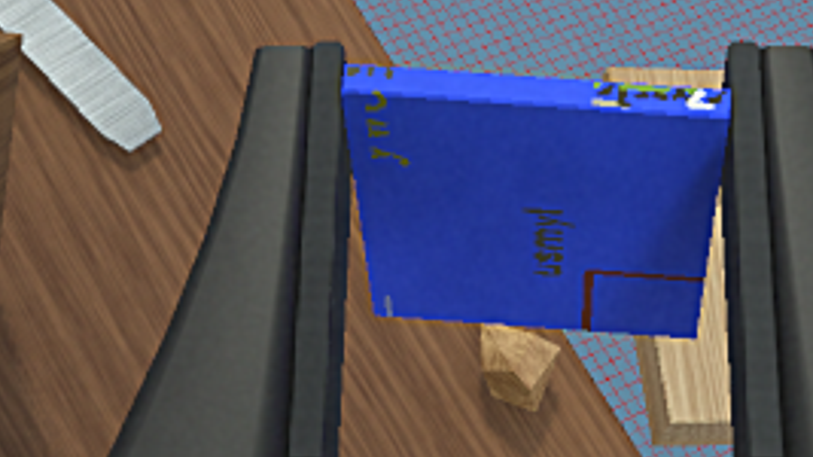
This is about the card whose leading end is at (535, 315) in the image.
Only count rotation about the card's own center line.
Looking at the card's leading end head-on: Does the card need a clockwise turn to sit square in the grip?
yes

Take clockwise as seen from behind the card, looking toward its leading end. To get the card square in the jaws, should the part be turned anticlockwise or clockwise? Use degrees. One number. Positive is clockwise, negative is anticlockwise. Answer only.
-5

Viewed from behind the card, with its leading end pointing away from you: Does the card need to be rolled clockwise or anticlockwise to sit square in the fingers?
anticlockwise

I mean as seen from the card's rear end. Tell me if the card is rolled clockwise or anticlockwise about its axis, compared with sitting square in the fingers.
clockwise
